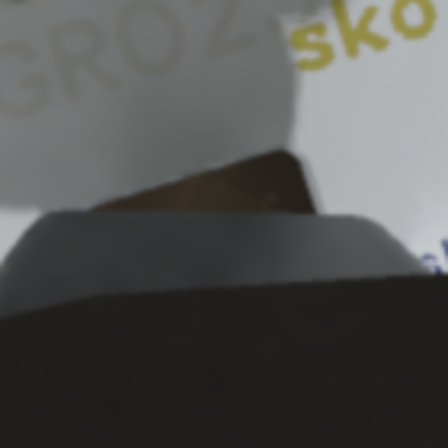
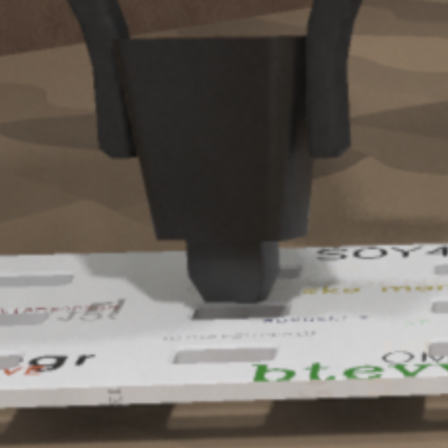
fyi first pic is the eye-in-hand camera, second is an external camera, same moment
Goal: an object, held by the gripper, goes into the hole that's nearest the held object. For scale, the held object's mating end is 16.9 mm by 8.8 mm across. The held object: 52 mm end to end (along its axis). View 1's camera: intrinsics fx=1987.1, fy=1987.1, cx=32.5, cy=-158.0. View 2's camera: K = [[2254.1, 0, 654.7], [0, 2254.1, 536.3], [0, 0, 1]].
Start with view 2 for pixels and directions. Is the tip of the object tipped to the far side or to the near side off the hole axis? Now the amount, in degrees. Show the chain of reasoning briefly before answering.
If it were straight, the object would be seen about 75° from end-on
It's seen about 83° from end-on
Its back end leans 83 - 75 = 8° to the far side, so its tip points to the near side
=> Near side, 8°
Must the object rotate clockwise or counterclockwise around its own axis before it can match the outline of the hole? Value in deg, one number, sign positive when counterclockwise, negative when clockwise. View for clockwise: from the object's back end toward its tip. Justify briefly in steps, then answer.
Across its tip, its midline runs from [210, 300] to [261, 301]
Matched to the hole, that would run from [207, 302] to [264, 300]
So it's rolled about 19° clockwise
=> 19
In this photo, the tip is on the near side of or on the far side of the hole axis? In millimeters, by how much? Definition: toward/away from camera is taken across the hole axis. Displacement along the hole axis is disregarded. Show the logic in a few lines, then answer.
View 2: tip at [235, 301], hole at [240, 310]
View 1: tip at [200, 257], hole at [204, 240]
Let g be the gap along the axis, d the offset away from view 2's camera, and s the offset to the right in view 2
s ≈ -0.7 mm
In view 2 it looks 2.0 mm out along the axis: 0.96 g + 0.27 d = 2.0
In view 1 it looks 1.3 mm out along the axis: 0.43 g - 0.88 d - 0.22 s = 1.3
Solving: g = 2.2 mm, d = -0.2 mm
=> Near side, 0.2 mm
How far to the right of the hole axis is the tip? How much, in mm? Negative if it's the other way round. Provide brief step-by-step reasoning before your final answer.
Tip at [235, 301], hole at [240, 310]
Gap along the axis ≈ 2.1 mm
Pushed straight in, it lands at [236, 311]
Its miss has a component of 3.3 px left
Scale that way ≈ 4.99 px/mm
Offset = 3.3 / 4.99 = 0.7 mm
=> -0.7
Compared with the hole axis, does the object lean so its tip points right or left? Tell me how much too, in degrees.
Left, 1°
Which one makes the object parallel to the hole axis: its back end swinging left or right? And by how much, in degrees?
Left, 1°
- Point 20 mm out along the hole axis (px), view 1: [226, 357]
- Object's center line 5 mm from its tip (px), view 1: [202, 277]
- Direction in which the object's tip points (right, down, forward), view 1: [0.05, -0.10, 0.99]
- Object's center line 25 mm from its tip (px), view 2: [228, 177]
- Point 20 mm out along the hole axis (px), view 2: [232, 214]
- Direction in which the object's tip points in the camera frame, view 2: [0.02, 0.97, 0.23]
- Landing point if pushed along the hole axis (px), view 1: [198, 246]
